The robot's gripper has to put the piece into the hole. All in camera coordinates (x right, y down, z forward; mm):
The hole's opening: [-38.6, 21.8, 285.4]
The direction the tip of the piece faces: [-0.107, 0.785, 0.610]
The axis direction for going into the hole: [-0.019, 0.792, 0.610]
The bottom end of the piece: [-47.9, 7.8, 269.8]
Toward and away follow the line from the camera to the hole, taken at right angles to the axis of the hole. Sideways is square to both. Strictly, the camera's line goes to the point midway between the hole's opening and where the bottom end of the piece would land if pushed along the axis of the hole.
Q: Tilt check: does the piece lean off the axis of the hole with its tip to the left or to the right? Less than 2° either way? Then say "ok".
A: left

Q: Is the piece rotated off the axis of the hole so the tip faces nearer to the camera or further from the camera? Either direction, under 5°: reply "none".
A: none

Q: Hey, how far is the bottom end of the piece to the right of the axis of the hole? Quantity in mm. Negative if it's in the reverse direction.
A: -10.2

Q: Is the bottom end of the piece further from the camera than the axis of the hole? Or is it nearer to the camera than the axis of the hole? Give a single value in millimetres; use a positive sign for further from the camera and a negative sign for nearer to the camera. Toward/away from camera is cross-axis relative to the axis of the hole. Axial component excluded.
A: -2.0
